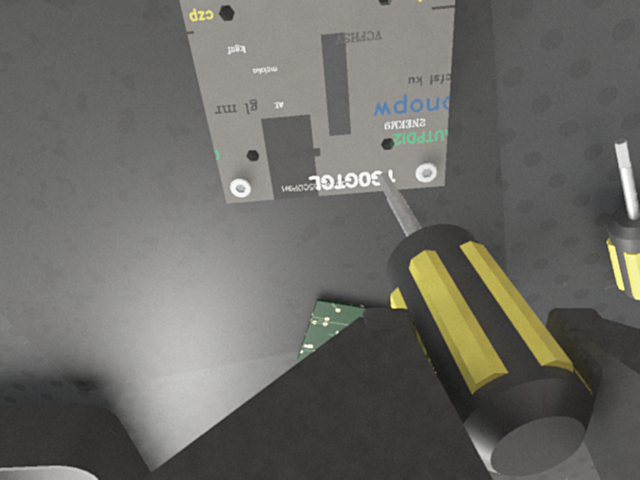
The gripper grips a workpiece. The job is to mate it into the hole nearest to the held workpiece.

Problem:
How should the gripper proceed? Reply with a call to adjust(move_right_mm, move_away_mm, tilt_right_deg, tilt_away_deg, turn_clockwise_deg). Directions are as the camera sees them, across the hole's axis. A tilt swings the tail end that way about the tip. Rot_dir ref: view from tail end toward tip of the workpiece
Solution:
adjust(3.3, -0.1, -8, -2, -5)
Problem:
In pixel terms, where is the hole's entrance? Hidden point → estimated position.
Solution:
(387, 144)
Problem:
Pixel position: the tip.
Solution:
(383, 177)
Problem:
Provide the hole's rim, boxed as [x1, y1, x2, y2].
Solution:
[380, 137, 394, 150]
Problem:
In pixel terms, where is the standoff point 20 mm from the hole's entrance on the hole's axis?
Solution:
(397, 177)
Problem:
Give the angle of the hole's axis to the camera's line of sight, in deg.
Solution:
24.7°
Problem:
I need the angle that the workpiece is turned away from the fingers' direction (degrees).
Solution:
11.9°
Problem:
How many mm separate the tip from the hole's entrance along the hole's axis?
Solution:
18 mm
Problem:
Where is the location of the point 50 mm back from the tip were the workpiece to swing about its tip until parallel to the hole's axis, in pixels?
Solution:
(415, 319)
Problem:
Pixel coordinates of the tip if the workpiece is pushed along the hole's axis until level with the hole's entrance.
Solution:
(376, 147)
